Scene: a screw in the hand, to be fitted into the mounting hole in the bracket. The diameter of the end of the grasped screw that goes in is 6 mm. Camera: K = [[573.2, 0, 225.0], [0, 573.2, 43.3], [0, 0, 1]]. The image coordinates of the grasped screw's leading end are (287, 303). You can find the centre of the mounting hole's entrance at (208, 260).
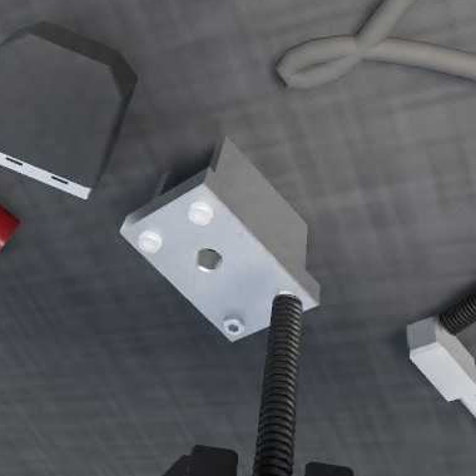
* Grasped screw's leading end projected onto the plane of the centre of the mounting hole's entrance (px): (293, 237)
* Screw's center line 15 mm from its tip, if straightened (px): (281, 377)
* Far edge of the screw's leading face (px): (285, 314)
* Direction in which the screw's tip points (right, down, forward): [0.17, -0.42, 0.89]

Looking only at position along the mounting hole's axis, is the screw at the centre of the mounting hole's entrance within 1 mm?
No
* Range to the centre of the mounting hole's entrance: 14.3 cm
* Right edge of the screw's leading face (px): (302, 307)

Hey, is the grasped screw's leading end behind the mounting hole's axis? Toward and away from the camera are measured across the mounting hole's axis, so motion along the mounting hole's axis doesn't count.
No

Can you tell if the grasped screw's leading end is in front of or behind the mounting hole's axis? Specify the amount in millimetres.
12.3 mm in front
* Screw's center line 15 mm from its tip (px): (281, 377)
